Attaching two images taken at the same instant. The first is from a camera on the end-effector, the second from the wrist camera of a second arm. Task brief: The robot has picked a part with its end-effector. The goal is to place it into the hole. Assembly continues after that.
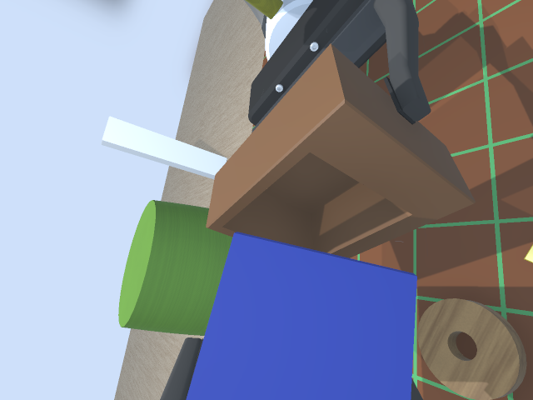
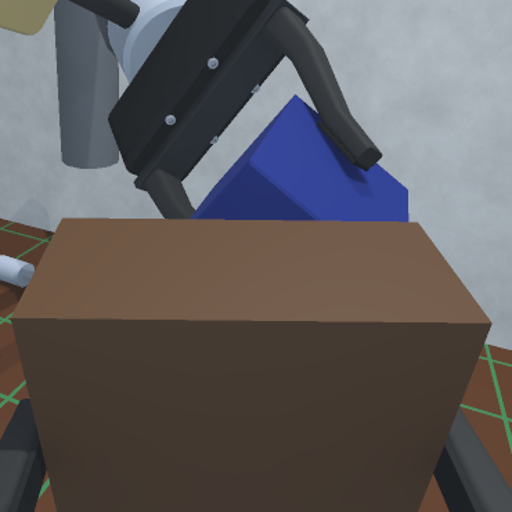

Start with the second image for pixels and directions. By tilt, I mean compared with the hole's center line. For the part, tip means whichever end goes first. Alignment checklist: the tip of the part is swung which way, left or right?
left

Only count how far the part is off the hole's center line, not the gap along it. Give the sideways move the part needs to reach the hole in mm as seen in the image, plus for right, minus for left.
-3.5 mm
